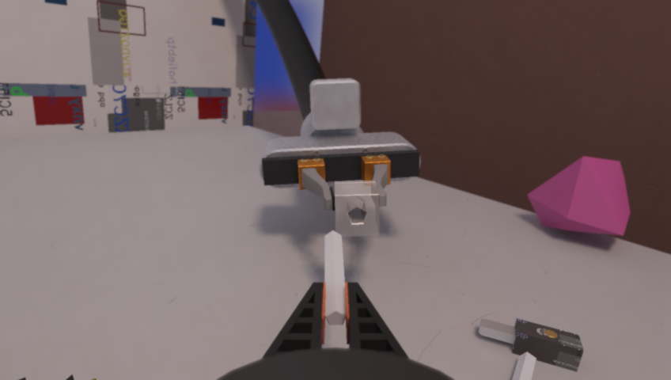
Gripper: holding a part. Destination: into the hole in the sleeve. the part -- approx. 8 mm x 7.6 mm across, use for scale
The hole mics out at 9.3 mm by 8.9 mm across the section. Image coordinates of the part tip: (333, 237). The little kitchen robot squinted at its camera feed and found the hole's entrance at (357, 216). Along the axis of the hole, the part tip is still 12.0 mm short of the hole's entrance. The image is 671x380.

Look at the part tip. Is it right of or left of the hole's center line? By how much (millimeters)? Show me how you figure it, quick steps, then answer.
Leading end at (333, 237), hole at (357, 216)
Gap along the axis ≈ 12.0 mm
Pushed straight in, it lands at (333, 227)
Its miss has a component of 24.6 px left
Scale that way ≈ 2.0 px/mm
Offset = 24.6 / 2.0 = 12.3 mm
Answer: Left, 12.3 mm
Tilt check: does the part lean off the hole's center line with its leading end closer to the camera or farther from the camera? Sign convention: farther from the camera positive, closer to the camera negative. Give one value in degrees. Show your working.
If it were straight, the part would be seen about 25° from end-on
It's seen about 33° from end-on
Its tail end leans 33 - 25 = 8° farther from the camera, so its leading end points closer to the camera
Answer: -8
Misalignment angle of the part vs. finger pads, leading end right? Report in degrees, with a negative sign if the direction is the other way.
-1
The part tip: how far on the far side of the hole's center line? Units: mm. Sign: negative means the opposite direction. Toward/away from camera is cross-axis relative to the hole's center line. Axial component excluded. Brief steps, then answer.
Leading end at (333, 237), hole at (357, 216)
Gap along the axis ≈ 12.0 mm
Pushed straight in, it lands at (333, 227)
Its miss has a component of 9.8 px farther from the camera
Scale that way ≈ 1.85 px/mm
Offset = 9.8 / 1.85 = 5.3 mm
Answer: 5.3
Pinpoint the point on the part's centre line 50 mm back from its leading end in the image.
(335, 312)
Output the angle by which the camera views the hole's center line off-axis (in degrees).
23°
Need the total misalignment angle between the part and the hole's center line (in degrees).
8°
